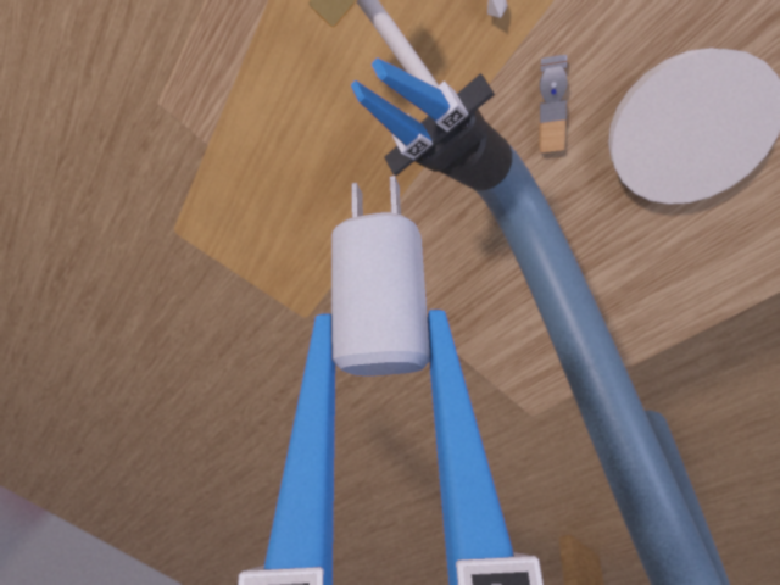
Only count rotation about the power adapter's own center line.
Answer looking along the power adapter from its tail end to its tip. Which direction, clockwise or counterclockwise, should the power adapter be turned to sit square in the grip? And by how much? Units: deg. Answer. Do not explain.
15° clockwise
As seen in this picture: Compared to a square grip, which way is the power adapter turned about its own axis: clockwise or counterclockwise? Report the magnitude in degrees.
15° counterclockwise
